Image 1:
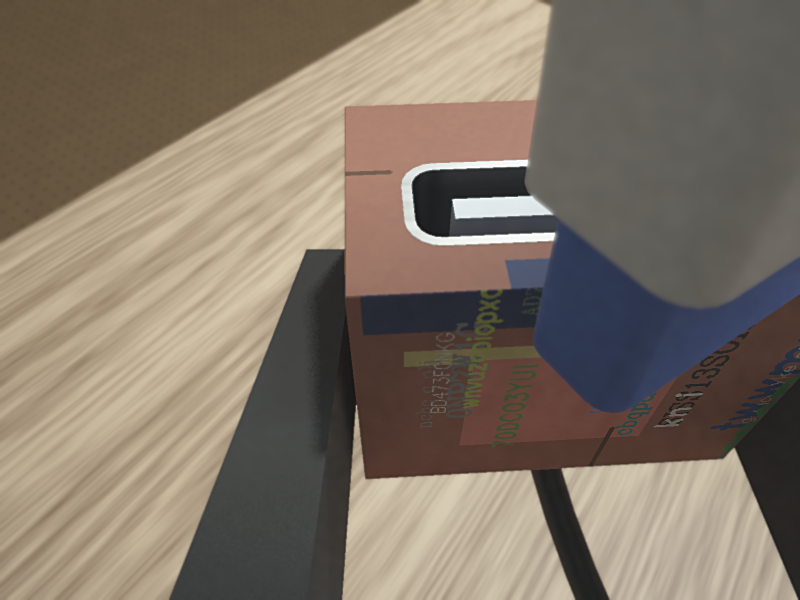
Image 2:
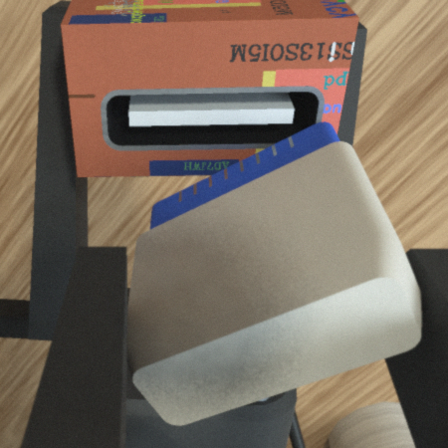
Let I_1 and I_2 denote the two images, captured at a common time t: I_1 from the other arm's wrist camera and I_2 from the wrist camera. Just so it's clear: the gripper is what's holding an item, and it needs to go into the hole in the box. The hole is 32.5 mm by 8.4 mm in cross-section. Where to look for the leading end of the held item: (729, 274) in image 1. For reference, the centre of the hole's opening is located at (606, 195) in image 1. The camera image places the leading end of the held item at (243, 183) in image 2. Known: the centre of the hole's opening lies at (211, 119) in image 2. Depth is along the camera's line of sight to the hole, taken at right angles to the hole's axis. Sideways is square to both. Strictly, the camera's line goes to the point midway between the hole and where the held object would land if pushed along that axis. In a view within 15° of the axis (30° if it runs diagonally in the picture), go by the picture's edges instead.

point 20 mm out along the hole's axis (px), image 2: (220, 183)
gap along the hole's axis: 1 mm
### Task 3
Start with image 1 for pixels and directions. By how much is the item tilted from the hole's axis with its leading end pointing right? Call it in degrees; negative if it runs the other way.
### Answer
3
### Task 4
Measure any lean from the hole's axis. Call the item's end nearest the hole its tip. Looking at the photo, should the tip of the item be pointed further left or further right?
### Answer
It should be pointed further left.
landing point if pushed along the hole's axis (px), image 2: (242, 179)
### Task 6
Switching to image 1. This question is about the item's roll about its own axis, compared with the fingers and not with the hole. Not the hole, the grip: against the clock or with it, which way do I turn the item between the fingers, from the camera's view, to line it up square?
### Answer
with
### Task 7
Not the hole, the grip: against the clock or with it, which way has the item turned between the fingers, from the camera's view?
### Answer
against
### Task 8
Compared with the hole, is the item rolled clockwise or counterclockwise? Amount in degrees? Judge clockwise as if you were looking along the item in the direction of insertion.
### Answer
29° counterclockwise
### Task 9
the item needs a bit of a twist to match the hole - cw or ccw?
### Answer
cw
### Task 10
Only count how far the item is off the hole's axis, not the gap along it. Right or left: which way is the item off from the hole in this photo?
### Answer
It's off to the right.
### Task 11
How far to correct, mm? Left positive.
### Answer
11 mm
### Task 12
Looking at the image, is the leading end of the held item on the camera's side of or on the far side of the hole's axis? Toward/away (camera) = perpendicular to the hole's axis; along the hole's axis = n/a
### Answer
camera's side
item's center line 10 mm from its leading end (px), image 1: (793, 158)
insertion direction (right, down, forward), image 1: [0.00, 0.63, 0.78]
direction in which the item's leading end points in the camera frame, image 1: [0.04, 0.65, 0.76]
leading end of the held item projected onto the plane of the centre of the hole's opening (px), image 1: (721, 287)
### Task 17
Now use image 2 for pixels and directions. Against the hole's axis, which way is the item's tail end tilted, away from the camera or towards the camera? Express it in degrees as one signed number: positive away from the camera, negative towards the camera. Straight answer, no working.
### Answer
-2
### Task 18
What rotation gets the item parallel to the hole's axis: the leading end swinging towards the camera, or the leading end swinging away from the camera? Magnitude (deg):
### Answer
2° towards
